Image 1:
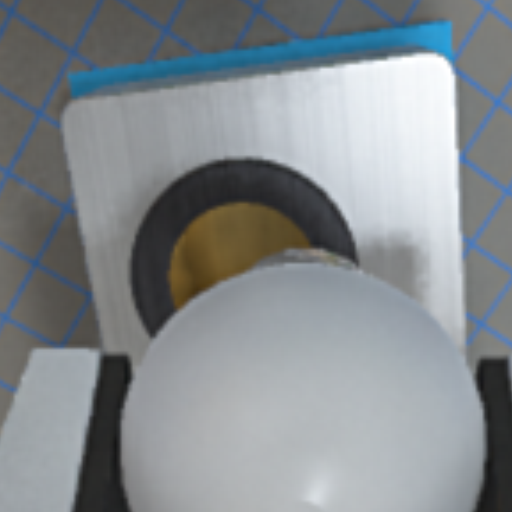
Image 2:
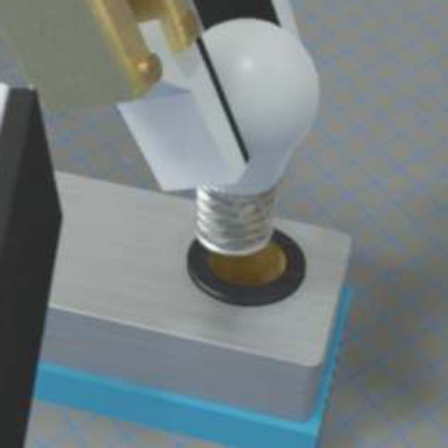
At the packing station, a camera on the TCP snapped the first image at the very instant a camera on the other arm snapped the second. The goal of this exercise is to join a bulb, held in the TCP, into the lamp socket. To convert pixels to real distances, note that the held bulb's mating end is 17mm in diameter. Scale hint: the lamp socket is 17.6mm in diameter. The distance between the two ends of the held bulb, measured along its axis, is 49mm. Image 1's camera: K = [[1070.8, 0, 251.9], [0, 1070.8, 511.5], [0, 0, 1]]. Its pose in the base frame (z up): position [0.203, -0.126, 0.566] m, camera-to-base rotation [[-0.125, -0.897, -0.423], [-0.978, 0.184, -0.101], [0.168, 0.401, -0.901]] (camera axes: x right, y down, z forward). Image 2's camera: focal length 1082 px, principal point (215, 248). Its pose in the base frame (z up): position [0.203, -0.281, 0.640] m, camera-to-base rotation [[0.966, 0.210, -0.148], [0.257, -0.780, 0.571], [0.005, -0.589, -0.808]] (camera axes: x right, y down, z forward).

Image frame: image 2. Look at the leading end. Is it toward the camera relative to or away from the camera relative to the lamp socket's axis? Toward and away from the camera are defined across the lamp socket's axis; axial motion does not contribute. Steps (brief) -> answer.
Image 2: leading end at (233, 231), lamp socket at (246, 259)
Image 1: leading end at (303, 324), lamp socket at (243, 279)
Let g be the gap along the axis, d the offset away from image 2's camera, and s the offset to the right in image 2
s ≈ -3.6 mm
In image 2 it looks 5.5 mm out along the axis: 0.74 g + 0.67 d + 0.01 s = 5.5
In image 1 it looks 7.3 mm across the axis (right is positive): -0.87 d - 0.5 s = 7.3
Solving: g = 13.2 mm, d = -6.3 mm
Final answer: Toward
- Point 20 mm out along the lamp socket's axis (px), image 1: (232, 326)
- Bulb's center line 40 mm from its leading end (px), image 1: (301, 473)
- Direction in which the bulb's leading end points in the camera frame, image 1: [0.05, -0.43, 0.90]
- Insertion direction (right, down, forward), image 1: [0.05, -0.43, 0.90]
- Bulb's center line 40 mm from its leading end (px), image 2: (248, 71)
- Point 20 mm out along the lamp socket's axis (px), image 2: (254, 189)
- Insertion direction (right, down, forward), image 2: [-0.06, 0.74, 0.67]
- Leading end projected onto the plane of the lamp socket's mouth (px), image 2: (228, 276)
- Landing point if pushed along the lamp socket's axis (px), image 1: (303, 293)
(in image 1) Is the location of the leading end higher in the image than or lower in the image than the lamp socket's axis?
Lower
